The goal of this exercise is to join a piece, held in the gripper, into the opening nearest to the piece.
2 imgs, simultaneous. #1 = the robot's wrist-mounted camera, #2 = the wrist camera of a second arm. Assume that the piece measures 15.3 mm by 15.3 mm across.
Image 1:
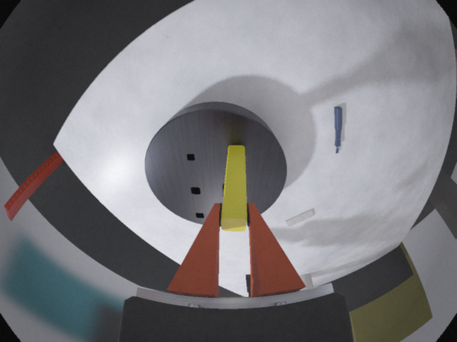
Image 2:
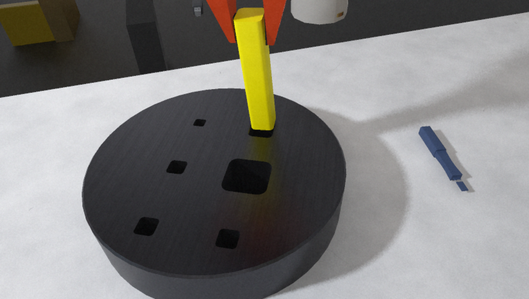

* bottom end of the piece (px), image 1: x=236, y=152
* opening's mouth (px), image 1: x=235, y=157
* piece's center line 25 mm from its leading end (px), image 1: x=235, y=169
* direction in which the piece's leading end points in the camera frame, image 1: [0.05, -0.65, 0.76]
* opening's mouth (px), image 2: x=261, y=129
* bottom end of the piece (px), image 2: x=263, y=122
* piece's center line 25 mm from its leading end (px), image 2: x=260, y=93
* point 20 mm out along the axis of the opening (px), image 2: x=260, y=105
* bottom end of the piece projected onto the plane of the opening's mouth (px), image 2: x=263, y=123
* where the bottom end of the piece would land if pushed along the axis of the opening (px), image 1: x=236, y=151
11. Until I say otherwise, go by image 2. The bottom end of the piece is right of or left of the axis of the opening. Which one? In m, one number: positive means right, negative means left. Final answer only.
0.0017
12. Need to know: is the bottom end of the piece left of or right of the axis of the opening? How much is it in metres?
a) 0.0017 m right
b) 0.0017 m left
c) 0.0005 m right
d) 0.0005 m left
a
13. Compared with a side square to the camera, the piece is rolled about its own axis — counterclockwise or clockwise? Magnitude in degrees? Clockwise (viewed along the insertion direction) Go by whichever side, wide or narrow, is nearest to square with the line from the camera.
16 degrees clockwise
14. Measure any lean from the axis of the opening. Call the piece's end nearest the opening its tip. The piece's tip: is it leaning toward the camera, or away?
away
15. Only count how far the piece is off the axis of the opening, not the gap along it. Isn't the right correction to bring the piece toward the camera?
Yes
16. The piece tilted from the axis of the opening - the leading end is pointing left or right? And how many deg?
4 degrees right
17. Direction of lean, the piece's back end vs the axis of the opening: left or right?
left
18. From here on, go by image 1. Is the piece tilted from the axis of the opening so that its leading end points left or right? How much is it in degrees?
4 degrees right
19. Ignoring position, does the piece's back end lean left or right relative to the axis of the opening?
left
